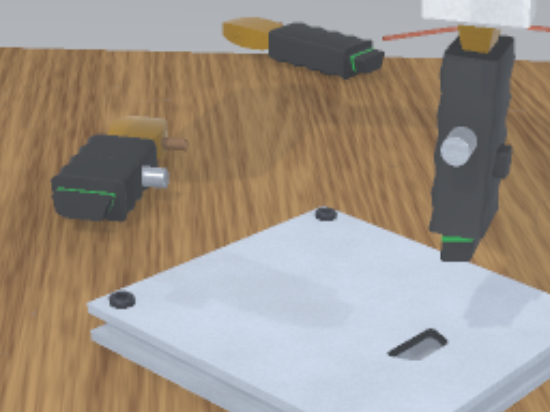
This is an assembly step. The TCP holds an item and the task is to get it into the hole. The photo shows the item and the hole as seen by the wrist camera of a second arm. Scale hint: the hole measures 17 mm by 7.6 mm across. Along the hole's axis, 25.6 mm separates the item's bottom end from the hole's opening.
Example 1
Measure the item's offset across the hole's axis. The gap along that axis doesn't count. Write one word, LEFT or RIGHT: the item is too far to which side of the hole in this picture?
RIGHT
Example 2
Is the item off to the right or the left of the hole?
It's off to the right.
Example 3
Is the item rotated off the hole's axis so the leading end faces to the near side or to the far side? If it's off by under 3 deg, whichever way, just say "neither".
neither
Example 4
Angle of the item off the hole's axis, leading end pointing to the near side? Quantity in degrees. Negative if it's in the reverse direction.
0
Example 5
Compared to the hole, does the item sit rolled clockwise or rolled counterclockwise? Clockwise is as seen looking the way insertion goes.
counterclockwise
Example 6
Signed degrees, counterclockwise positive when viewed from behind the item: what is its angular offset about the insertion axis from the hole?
+23
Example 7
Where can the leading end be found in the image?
(461, 249)
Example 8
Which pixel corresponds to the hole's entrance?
(421, 346)
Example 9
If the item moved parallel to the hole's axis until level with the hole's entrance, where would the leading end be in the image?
(452, 354)
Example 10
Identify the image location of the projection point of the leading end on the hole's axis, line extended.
(428, 241)
